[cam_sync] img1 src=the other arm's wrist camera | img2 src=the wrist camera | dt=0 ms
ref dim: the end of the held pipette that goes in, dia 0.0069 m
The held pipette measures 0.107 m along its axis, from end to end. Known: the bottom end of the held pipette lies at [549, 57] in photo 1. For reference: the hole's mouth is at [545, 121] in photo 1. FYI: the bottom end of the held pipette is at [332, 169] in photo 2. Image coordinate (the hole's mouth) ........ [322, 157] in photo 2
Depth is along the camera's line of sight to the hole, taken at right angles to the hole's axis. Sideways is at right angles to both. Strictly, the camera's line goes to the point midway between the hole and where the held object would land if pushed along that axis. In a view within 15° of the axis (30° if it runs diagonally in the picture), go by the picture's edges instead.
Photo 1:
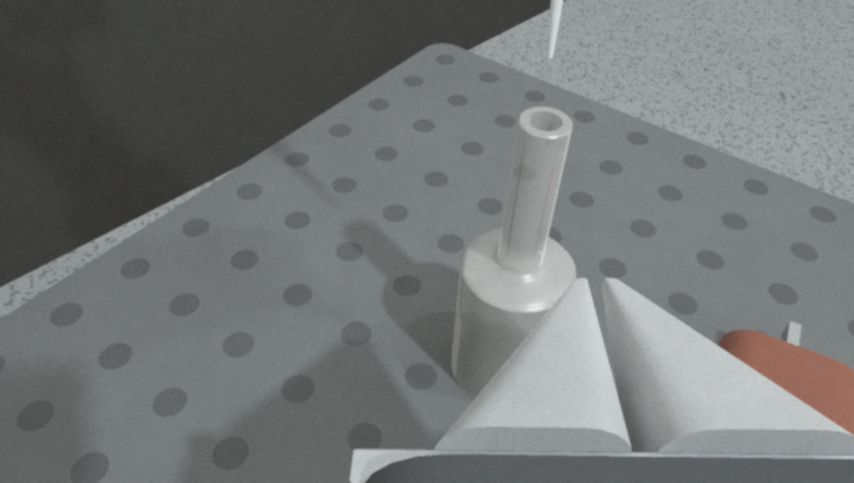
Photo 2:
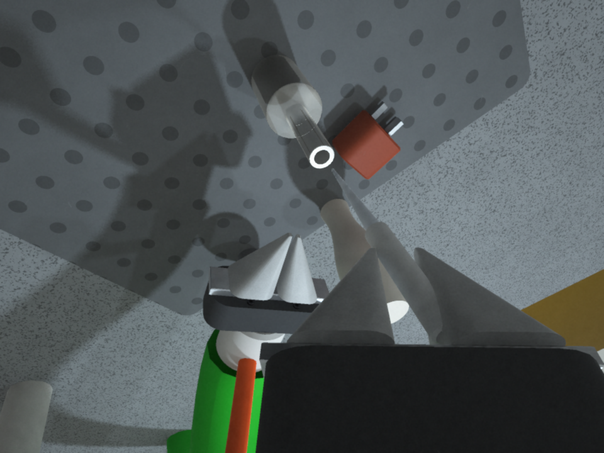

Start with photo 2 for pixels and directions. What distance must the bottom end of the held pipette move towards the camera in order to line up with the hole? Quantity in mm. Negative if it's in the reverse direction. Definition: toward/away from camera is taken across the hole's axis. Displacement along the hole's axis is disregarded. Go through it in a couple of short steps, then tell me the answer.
Photo 2: tip at [332, 169], hole at [322, 157]
Photo 1: tip at [549, 57], hole at [545, 121]
Let g be the gap along the axis, d the offset away from photo 2's camera, and s the offset to the right in photo 2
s ≈ 1.4 mm
In photo 2 it looks 8.2 mm out along the axis: 0.6 g + 0.8 d = 8.2
In photo 1 it looks 16.3 mm out along the axis: 0.83 g - 0.27 d + 0.49 s = 16.3
Solving: g = 17.8 mm, d = -3.1 mm
Final answer: -3.1

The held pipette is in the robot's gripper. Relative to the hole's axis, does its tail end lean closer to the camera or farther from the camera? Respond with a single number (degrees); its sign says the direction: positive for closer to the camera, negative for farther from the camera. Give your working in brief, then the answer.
If it were straight, the held pipette would be seen about 39° from end-on
It's seen about 35° from end-on
Its tail end leans 39 - 35 = 4° closer to the camera, so its tip points farther from the camera
Final answer: 4
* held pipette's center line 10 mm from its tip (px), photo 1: [554, 19]
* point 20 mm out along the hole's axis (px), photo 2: [333, 176]
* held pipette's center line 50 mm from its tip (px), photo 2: [371, 225]
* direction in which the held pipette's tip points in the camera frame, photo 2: [-0.26, -0.59, 0.77]
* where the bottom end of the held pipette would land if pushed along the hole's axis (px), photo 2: [321, 152]
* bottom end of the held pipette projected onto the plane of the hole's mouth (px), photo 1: [539, 114]
